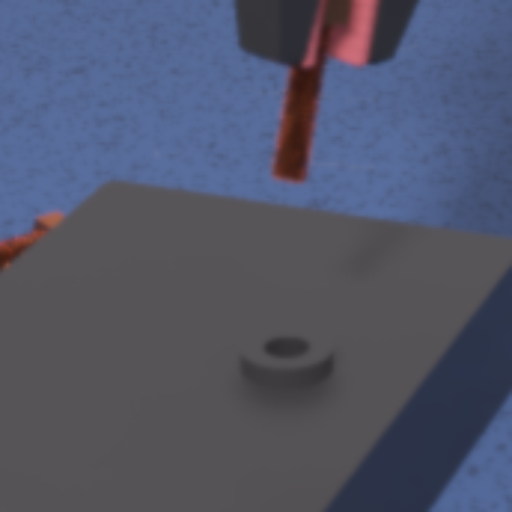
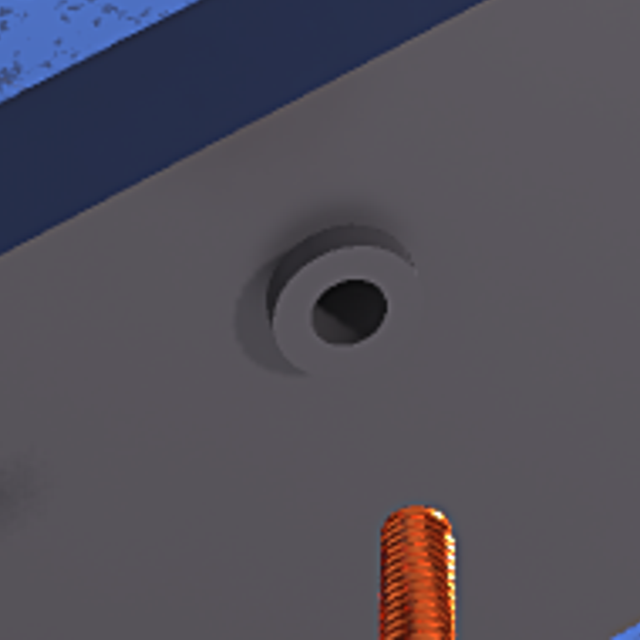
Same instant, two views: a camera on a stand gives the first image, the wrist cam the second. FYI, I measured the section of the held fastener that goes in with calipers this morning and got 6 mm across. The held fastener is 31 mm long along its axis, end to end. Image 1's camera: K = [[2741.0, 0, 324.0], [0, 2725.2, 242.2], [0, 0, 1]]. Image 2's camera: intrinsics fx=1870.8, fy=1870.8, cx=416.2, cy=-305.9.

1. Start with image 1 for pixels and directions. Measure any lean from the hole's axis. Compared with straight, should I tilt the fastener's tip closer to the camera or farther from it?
Farther from the camera.
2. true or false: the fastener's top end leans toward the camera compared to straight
false
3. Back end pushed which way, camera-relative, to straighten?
Toward the camera.
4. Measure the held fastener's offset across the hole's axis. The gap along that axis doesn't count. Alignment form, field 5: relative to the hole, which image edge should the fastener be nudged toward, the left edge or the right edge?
Left edge
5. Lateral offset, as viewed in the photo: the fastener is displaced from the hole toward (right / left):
Right
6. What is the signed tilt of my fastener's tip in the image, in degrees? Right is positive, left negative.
-10°
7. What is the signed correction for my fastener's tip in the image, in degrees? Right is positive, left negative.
10°
